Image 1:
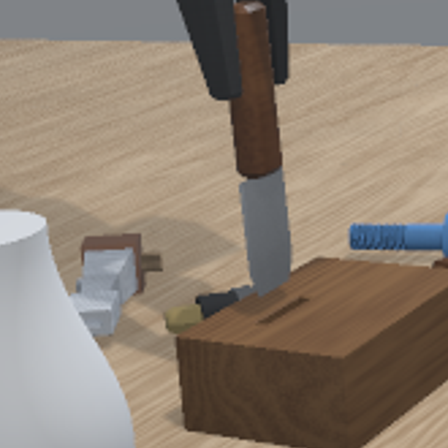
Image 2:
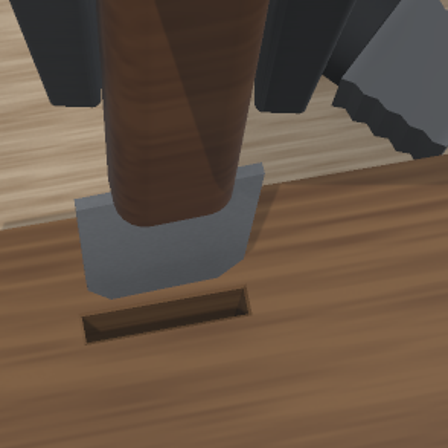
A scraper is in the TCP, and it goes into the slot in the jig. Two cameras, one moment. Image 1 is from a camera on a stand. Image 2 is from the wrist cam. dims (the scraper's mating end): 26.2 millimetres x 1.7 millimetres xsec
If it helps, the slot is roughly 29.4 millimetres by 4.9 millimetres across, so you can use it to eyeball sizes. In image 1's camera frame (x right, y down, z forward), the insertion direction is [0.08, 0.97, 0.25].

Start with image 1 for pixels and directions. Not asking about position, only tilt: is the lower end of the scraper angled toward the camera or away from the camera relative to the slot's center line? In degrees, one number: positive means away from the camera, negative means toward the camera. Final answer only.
-1

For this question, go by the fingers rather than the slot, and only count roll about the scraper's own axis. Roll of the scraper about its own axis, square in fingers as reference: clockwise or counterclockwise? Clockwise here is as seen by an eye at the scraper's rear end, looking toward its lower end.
Counterclockwise

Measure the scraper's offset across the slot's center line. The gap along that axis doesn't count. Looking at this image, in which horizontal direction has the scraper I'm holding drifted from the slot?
To the left.

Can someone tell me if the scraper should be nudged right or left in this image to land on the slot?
It should be nudged right.

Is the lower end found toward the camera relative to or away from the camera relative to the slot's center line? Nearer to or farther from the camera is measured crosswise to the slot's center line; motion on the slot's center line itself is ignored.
Away

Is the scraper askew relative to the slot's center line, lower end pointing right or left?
Right

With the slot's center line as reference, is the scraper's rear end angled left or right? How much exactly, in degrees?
Left, 2 deg
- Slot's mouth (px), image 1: (282, 310)
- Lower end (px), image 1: (274, 288)
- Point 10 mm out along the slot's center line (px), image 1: (280, 282)
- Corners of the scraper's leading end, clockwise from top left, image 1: (259, 296), (286, 280), (288, 280), (261, 296)
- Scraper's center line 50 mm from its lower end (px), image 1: (257, 145)
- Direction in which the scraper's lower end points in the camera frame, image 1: [0.11, 0.97, 0.23]
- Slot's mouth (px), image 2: (165, 314)
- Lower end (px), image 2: (164, 286)
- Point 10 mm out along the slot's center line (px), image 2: (167, 297)
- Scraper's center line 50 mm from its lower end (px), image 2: (172, 152)
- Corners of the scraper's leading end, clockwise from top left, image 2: (110, 294), (216, 273), (217, 277), (111, 299)
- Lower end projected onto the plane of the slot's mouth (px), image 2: (163, 299)
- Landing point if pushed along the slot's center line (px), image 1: (275, 309)
